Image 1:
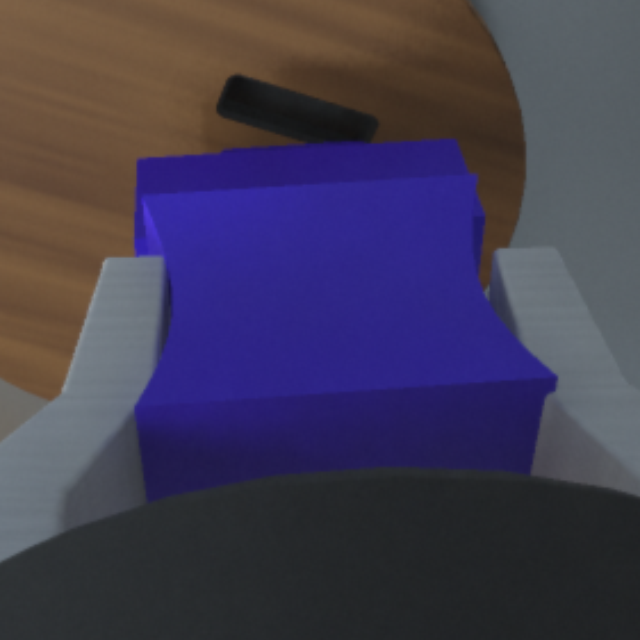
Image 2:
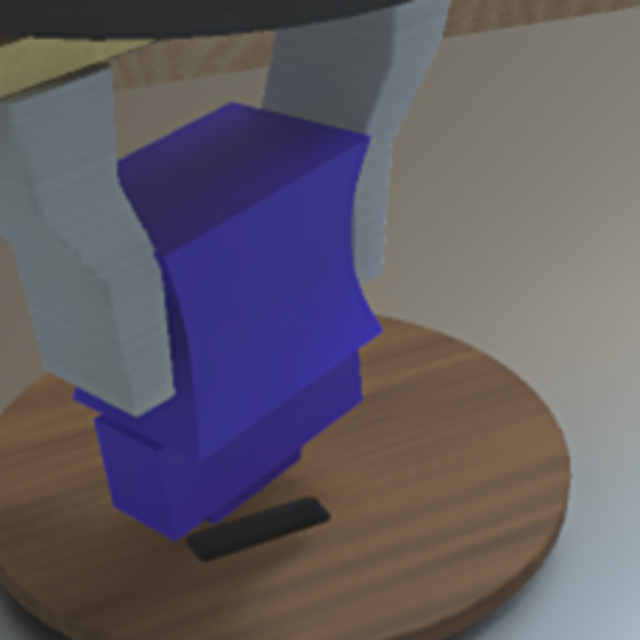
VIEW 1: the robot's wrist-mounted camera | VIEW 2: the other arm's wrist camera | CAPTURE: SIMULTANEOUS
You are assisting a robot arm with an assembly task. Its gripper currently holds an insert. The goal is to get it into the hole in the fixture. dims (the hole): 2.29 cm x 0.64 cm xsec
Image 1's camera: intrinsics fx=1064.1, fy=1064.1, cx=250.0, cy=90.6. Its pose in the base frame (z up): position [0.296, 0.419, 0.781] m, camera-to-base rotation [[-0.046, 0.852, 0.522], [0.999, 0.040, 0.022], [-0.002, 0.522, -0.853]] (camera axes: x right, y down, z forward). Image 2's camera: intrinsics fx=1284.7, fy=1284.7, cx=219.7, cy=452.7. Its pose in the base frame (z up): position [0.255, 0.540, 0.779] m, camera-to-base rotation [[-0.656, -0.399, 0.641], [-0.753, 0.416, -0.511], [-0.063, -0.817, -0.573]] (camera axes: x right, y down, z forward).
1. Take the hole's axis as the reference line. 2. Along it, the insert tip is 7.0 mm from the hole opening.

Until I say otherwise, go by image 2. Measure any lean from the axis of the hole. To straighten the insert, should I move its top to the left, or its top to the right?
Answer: Top to the right

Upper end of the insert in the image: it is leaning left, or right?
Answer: left

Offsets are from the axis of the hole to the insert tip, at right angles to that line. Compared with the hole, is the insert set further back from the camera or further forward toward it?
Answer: Further back

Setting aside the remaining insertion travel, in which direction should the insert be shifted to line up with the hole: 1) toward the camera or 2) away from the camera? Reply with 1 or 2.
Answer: 1

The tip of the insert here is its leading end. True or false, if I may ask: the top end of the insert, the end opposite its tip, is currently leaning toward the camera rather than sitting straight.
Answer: True

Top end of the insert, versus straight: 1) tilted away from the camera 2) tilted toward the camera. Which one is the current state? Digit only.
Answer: 2

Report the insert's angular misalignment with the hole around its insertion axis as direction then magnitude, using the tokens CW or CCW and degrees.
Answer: CCW 21.6

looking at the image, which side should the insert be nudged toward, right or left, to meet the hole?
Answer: right

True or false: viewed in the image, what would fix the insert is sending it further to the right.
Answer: True
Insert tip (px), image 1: (292, 159)
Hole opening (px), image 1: (297, 116)
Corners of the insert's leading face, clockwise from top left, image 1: (220, 149), (364, 140), (363, 170), (222, 179)
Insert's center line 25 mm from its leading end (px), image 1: (311, 275)
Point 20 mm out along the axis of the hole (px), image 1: (302, 196)
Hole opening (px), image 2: (258, 528)
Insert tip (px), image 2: (247, 485)
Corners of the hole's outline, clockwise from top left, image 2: (188, 538), (310, 498), (328, 518), (203, 560)
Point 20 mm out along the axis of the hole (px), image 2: (252, 429)
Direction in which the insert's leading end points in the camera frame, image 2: [0.13, 0.80, 0.59]
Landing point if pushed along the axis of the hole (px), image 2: (249, 518)
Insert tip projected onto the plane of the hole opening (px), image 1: (291, 133)

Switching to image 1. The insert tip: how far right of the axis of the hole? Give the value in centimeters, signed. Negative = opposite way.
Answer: -0.11

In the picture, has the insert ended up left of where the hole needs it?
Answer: Yes
